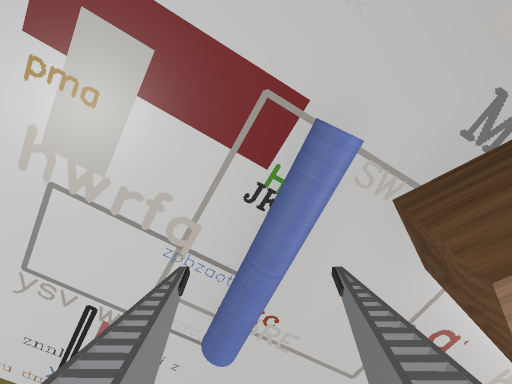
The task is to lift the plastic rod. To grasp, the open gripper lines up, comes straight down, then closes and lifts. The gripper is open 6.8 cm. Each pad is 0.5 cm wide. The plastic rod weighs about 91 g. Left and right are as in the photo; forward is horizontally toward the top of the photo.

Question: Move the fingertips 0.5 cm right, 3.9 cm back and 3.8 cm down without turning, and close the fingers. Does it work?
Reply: Yes

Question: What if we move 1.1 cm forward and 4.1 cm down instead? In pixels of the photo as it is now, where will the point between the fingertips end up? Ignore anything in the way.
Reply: [260, 212]

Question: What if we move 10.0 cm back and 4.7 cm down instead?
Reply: [259, 339]

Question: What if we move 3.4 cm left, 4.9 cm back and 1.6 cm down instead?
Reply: [203, 322]

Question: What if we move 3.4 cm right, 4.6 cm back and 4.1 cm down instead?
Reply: [309, 289]

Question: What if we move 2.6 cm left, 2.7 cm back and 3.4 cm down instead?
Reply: [219, 271]

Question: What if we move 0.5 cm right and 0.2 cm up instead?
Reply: [270, 273]
